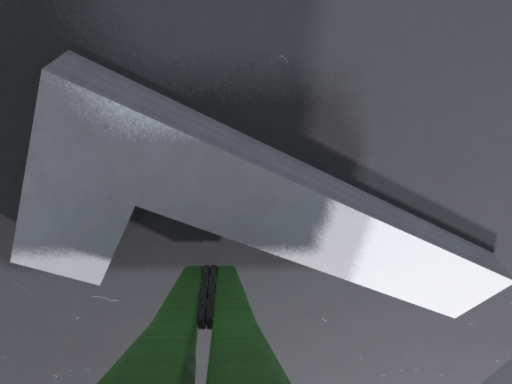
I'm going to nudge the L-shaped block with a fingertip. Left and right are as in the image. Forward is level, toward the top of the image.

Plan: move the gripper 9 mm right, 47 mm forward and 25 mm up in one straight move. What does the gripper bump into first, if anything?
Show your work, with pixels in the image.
Path of the gripper's tip: (210, 269) to (225, 221)
Height above the table: 9 mm to 34 mm
Nothing is in the way.
Answer: Nothing

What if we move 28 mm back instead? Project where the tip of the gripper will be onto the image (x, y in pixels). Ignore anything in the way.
(216, 314)

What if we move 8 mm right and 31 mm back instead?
(238, 318)
